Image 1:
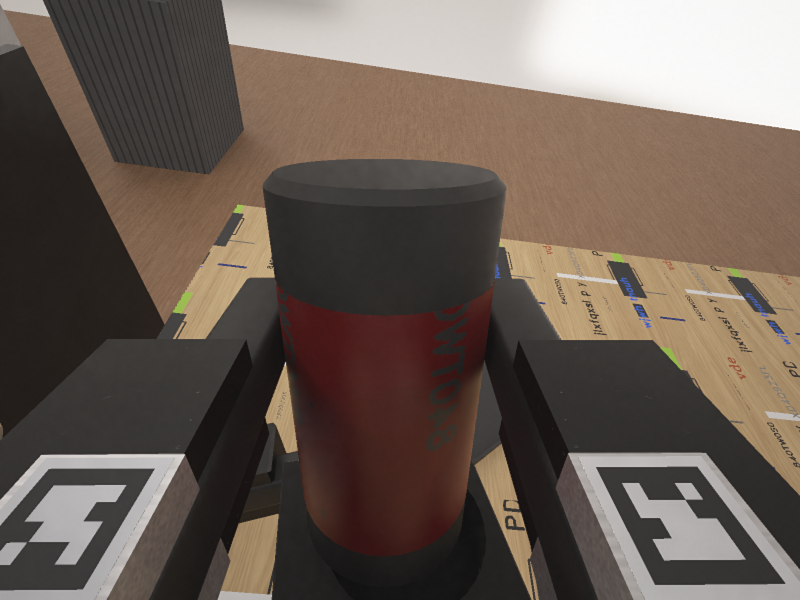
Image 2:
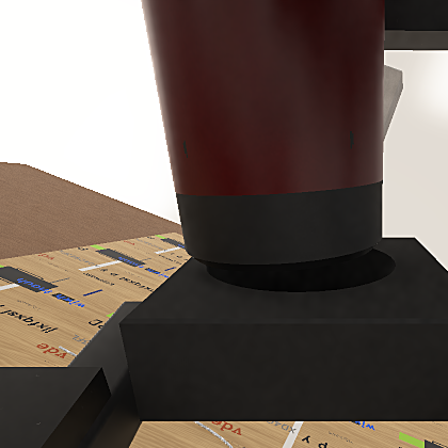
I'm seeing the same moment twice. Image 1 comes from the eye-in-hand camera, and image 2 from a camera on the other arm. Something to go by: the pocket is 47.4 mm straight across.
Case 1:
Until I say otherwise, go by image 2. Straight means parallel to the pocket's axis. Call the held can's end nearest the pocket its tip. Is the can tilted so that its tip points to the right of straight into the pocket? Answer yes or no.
yes
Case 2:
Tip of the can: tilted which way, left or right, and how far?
3° to the right
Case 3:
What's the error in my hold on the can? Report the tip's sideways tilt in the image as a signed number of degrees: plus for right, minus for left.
3°
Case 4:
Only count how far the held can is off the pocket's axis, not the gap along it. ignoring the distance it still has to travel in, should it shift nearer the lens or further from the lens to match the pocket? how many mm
further from the lens, 5 mm
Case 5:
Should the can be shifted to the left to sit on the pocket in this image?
No
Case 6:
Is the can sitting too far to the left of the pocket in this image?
Yes
